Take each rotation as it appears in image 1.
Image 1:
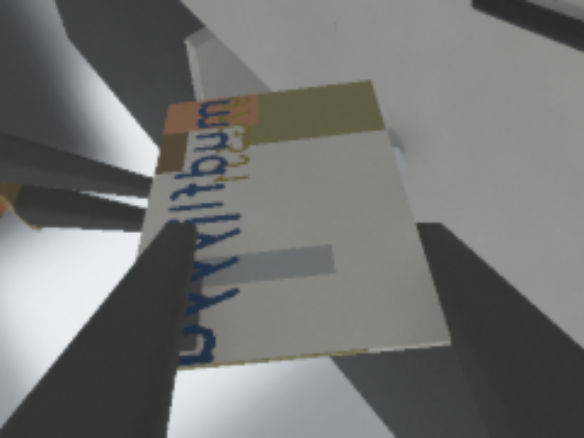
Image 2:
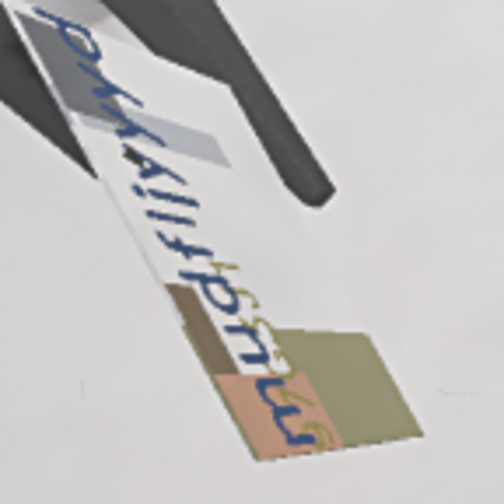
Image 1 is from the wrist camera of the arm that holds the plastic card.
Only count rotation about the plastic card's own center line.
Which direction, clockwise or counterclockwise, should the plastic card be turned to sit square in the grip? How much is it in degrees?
Clockwise, 8 deg
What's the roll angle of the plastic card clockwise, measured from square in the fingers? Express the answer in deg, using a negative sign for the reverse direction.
-8
